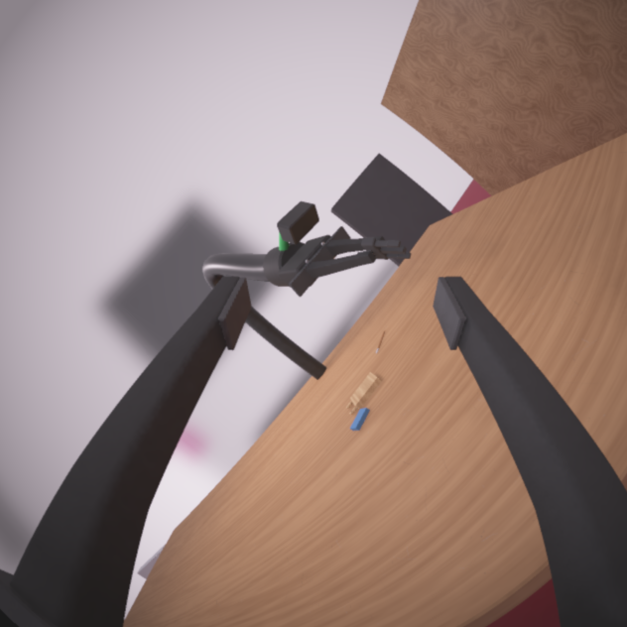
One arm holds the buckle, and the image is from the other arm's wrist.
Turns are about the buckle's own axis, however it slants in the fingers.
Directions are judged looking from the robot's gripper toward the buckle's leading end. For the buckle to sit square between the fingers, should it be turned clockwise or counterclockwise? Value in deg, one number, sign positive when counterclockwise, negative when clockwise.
23
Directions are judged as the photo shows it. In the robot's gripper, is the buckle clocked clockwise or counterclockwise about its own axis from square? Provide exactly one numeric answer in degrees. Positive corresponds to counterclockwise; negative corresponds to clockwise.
23
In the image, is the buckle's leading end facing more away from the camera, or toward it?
toward
